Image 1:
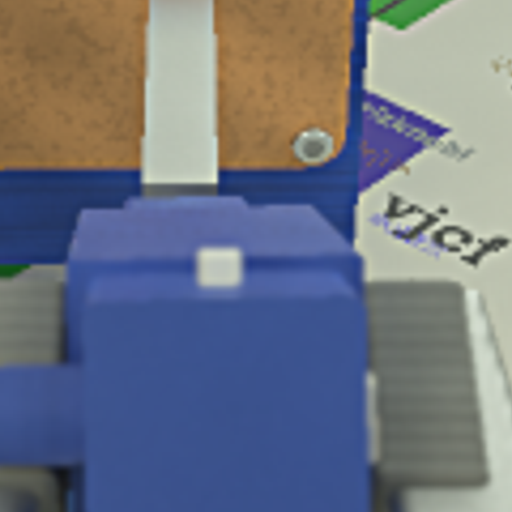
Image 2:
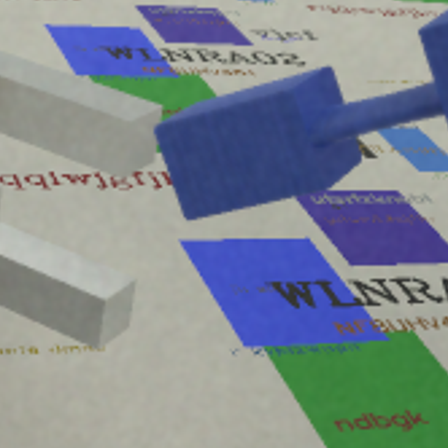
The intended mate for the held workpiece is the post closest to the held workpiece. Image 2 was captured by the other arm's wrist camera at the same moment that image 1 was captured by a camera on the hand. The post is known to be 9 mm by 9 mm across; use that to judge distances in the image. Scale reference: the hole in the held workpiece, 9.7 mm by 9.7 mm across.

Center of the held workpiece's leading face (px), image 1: [185, 257]
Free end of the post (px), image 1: [180, 213]
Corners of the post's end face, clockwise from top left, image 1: [142, 184], [217, 183], [217, 242], [144, 243]
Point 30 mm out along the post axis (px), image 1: [178, 383]
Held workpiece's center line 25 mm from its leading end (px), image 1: [193, 289]
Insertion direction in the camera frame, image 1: [-0.01, -0.61, 0.79]
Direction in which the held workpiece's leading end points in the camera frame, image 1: [-0.05, -0.11, 0.99]
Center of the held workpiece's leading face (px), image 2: [191, 160]
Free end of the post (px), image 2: [142, 142]
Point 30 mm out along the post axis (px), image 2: [331, 210]
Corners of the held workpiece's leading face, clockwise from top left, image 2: [150, 127], [197, 101], [228, 192], [184, 223]
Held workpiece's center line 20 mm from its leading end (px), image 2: [314, 129]
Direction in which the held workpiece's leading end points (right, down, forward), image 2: [-0.78, 0.22, 0.58]
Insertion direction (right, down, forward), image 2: [-0.82, -0.31, 0.48]
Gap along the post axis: 8 mm
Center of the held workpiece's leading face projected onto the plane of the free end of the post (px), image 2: [144, 144]
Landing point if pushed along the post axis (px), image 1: [185, 217]
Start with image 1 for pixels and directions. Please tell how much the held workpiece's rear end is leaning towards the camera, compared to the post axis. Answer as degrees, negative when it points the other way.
+31
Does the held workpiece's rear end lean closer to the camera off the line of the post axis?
Yes
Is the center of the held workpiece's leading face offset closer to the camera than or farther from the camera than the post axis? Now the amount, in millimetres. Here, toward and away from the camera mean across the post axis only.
0 mm
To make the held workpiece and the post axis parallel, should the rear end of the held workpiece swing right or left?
Left
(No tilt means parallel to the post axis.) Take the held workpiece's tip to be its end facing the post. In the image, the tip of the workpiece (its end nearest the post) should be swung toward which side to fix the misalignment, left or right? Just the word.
right
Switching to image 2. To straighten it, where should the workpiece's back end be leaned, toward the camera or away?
It should be leaned away from the camera.
